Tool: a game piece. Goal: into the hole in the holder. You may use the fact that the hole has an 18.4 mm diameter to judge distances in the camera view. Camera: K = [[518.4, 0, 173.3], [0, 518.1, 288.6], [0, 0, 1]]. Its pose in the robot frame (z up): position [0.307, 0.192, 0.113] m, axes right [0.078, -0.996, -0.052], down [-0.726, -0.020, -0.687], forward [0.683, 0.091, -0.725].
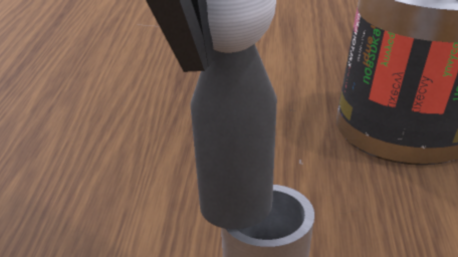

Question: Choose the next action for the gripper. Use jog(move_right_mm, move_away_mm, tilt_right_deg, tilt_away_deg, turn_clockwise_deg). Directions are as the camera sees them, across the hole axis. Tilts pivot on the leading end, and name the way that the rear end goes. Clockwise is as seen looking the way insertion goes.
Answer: jog(7.8, -2.7, 0, 0, 0)

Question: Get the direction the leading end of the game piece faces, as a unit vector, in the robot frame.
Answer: [0.06, -0.05, -1.00]

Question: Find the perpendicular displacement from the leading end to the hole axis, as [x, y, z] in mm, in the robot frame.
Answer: [-3.0, -7.7, 0.2]

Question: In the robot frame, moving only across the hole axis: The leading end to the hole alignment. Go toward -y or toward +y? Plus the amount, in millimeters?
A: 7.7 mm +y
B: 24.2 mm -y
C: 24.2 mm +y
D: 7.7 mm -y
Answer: D
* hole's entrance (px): [267, 213]
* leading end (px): [235, 206]
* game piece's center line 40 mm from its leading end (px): [231, 49]
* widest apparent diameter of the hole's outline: 75 px
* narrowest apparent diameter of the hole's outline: 50 px
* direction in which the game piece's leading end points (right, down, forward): [0.11, 0.64, 0.76]
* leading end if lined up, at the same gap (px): [267, 213]
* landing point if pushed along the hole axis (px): [235, 206]
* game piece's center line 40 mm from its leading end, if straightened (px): [233, 49]
